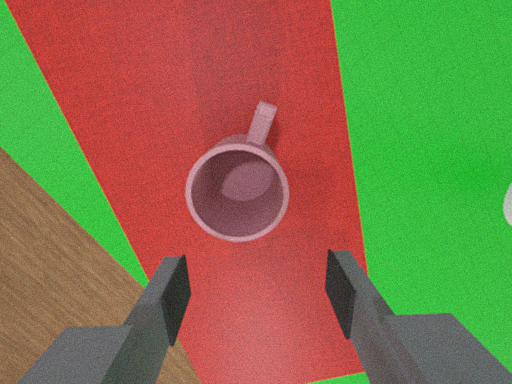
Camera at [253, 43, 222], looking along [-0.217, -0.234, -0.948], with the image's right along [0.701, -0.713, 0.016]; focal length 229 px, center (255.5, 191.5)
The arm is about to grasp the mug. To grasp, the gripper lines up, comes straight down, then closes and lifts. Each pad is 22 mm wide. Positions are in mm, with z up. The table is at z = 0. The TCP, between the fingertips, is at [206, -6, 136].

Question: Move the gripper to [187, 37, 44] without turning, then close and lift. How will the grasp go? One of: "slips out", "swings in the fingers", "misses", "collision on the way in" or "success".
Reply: success

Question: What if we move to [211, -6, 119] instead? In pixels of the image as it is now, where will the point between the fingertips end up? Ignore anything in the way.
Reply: [263, 245]

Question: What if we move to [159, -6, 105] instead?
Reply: [203, 285]
